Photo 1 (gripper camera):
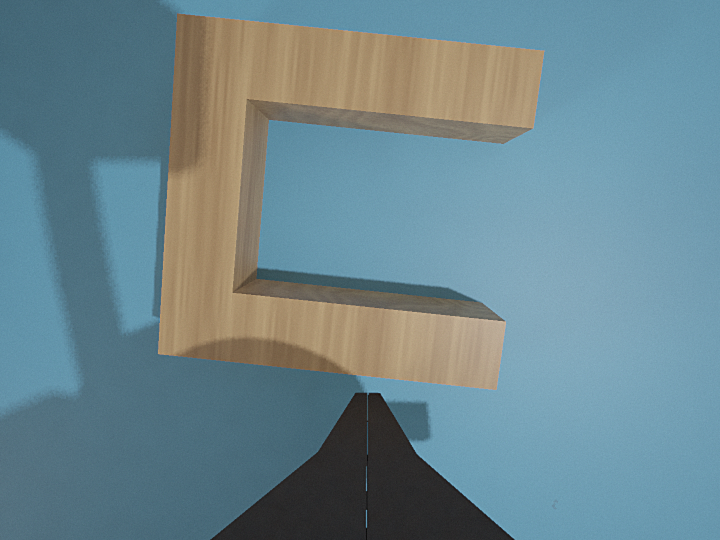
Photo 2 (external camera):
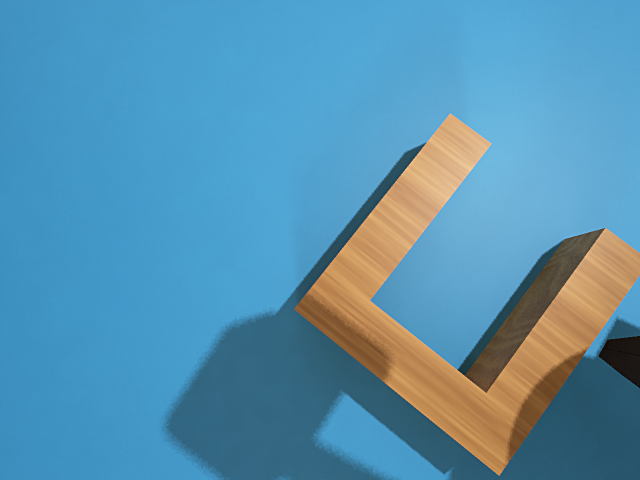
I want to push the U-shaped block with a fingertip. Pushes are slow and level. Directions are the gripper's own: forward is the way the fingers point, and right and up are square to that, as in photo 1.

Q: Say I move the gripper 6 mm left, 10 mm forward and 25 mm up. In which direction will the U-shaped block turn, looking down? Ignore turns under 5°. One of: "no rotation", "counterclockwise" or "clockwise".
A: no rotation
